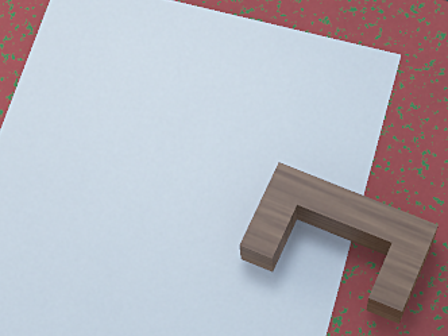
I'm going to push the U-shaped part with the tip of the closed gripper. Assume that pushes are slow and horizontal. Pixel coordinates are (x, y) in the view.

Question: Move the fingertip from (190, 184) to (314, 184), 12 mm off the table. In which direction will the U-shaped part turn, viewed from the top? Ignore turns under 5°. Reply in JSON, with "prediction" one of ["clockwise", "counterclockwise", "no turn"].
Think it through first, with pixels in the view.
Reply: In the view, it goes mostly right.
The center of mass is at (342, 233).
The push's line passes above the center of mass.
Pushing right, above the center of mass, turns it clockwise.
Answer: {"prediction": "clockwise"}
